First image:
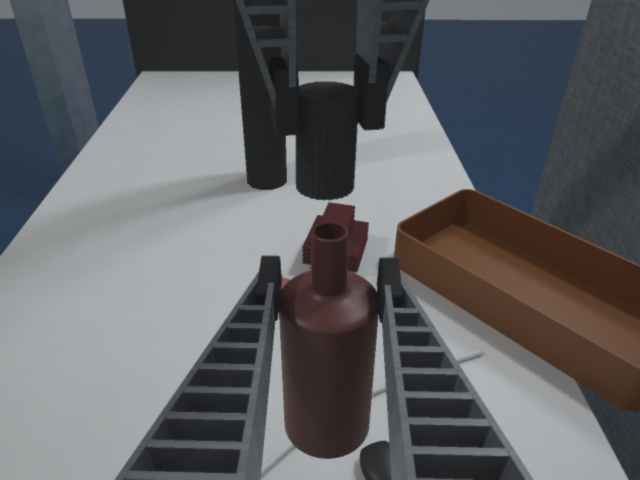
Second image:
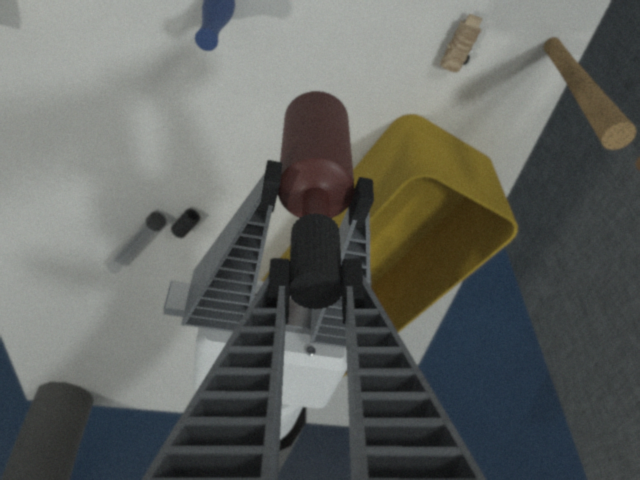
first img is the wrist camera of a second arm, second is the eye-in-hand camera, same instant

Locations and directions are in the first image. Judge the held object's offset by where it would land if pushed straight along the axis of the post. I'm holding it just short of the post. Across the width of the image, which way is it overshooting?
To the left.
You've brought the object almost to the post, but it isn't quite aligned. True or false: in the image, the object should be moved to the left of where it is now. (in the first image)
False
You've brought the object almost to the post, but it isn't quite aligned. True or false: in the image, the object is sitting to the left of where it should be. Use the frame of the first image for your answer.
True
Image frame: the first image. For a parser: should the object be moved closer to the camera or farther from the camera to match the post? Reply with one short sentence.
It should be moved closer to the camera.
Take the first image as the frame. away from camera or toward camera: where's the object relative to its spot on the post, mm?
away from camera, 7.2 mm
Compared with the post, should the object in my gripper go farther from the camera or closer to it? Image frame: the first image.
It should go closer to the camera.
